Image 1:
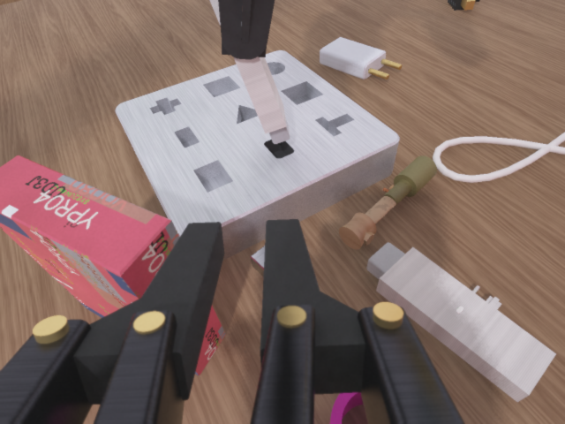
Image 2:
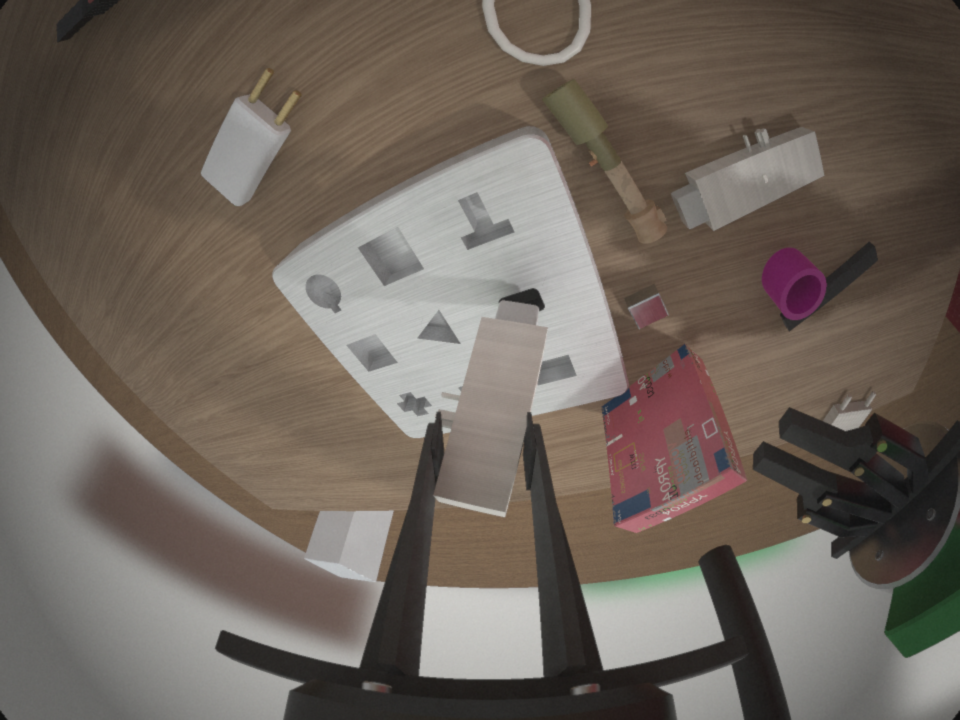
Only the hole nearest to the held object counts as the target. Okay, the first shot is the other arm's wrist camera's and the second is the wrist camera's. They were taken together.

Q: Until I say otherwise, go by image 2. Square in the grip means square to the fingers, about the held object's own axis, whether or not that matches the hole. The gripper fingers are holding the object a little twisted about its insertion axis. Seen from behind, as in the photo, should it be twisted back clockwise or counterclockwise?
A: Clockwise
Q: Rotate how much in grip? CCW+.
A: -3.1°
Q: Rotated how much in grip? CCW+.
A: +3.1°
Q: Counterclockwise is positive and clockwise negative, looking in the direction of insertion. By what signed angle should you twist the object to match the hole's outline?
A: +25.0°
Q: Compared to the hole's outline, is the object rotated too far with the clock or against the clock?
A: with
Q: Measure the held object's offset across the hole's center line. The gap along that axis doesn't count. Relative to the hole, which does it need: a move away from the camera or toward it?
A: away
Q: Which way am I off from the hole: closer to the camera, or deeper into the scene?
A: Closer to the camera.
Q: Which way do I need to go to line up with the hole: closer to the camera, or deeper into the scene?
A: Deeper into the scene.
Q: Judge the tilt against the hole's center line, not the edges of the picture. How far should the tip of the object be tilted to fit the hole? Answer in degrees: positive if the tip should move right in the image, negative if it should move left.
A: -8.1°
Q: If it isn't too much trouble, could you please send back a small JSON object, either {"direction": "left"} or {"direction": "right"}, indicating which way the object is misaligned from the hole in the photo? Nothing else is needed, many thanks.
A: {"direction": "left"}
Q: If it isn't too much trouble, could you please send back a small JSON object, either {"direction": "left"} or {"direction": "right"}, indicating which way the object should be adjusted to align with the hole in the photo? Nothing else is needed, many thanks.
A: {"direction": "right"}
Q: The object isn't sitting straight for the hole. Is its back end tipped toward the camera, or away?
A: Away
